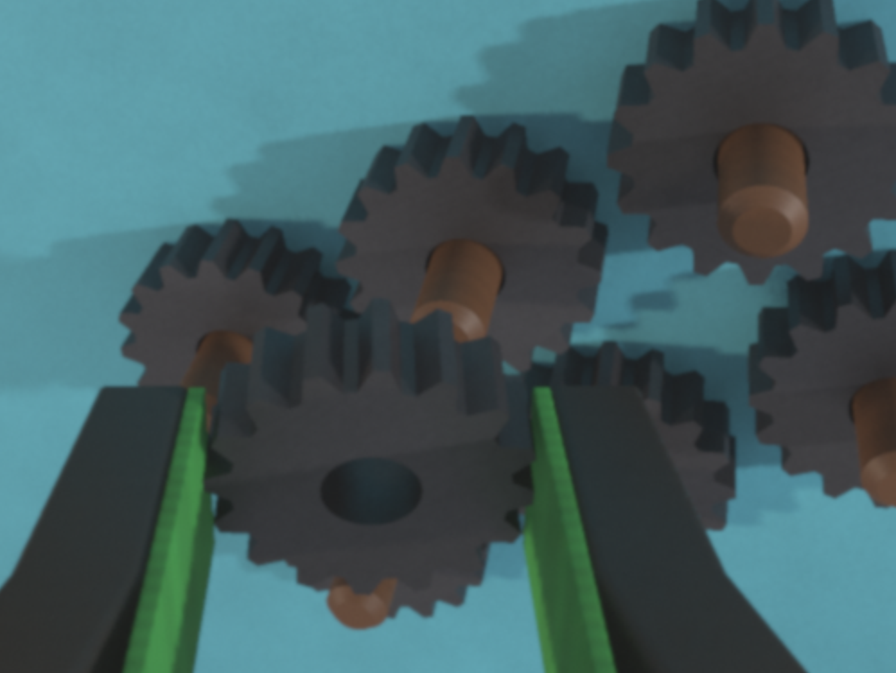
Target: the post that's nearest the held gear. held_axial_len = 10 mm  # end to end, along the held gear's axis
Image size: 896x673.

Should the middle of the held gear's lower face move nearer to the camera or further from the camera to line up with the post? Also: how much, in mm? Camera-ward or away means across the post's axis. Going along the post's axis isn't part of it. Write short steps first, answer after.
Leading end at (371, 417), post at (444, 340)
Gap along the axis ≈ 15.3 mm
Pushed straight on, it lands at (403, 324)
Its miss has a component of 1.9 px nearer to the camera
Scale that way ≈ 6.79 px/mm
Offset = 1.9 / 6.79 = 0.3 mm
Answer: Further, 0.3 mm

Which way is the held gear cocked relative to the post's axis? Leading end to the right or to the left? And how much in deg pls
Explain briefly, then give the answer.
Leading end at (371, 417)
10 mm back along its center line: (371, 494)
If it were straight, that would be at (346, 488)
The difference has a component of 25.7 px to the right
At about 10.5 px/mm, that's 25.7 / 10.5 = 2.4 mm
Its back end leans asin(2.4 / 10) = 14° that way, so its leading end points to the left
Answer: Left, 14°
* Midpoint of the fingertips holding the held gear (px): (369, 466)
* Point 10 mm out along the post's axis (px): (426, 400)
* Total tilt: 14°
